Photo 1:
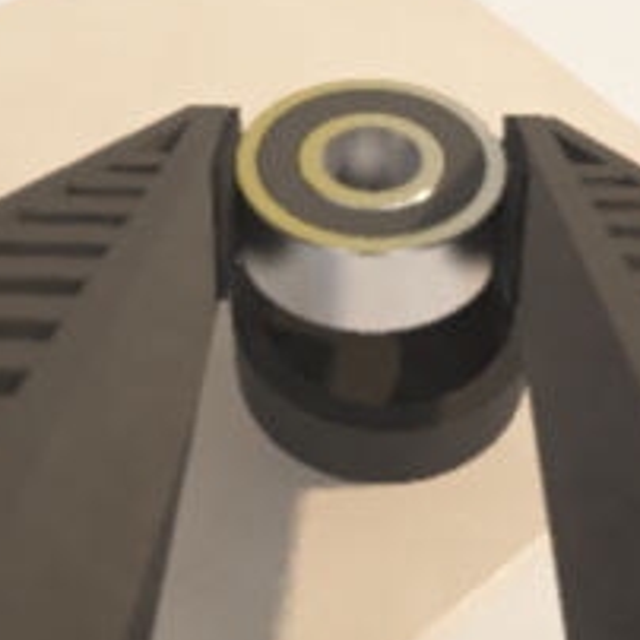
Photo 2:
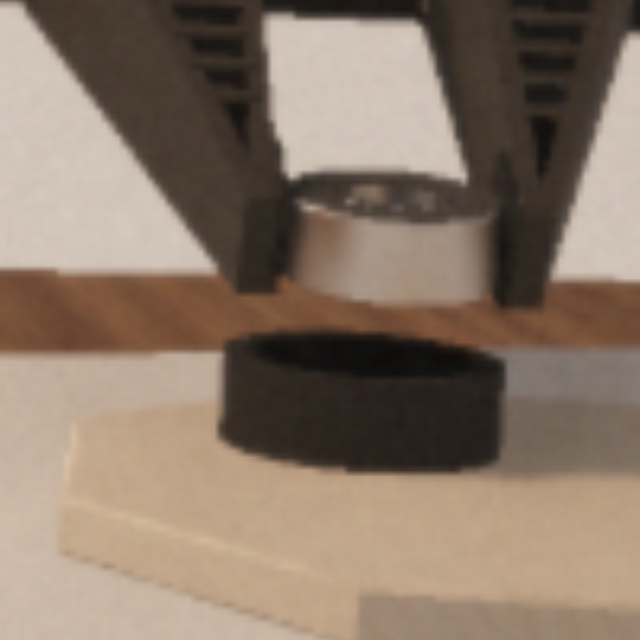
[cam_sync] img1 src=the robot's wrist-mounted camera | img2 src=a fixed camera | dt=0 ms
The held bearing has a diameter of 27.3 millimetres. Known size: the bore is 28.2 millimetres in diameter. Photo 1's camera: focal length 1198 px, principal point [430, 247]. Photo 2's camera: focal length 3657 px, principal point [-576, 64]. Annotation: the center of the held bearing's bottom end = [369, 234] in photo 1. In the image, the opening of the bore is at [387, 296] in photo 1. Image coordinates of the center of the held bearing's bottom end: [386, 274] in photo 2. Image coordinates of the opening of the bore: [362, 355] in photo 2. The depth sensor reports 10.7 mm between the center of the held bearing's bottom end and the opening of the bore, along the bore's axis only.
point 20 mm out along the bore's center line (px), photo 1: [396, 176]
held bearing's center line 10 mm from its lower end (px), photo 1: [371, 162]
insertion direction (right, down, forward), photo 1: [-0.07, 0.63, 0.77]
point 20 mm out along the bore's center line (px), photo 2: [371, 201]
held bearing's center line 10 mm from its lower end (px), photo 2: [392, 199]
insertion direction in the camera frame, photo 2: [-0.02, 0.99, 0.11]
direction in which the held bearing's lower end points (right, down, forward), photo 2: [-0.02, 0.97, 0.23]
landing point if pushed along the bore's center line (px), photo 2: [381, 356]
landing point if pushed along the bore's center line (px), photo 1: [366, 295]
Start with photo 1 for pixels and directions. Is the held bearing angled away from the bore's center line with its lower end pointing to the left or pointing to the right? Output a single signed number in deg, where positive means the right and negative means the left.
1
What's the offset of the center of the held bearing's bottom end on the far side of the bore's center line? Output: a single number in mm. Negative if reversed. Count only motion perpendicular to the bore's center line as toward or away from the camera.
0.0
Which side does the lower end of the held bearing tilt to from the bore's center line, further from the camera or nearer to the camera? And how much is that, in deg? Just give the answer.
nearer, 6 degrees
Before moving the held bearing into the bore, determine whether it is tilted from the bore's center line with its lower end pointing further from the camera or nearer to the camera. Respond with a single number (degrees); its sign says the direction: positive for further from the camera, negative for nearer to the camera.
-6
